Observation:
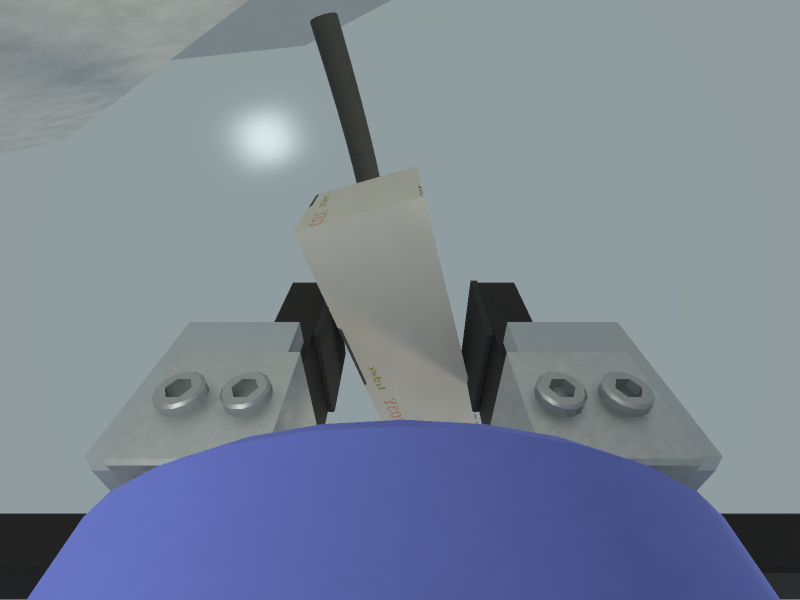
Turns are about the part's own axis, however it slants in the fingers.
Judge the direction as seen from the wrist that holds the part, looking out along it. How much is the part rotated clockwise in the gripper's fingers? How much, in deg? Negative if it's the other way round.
-15.2
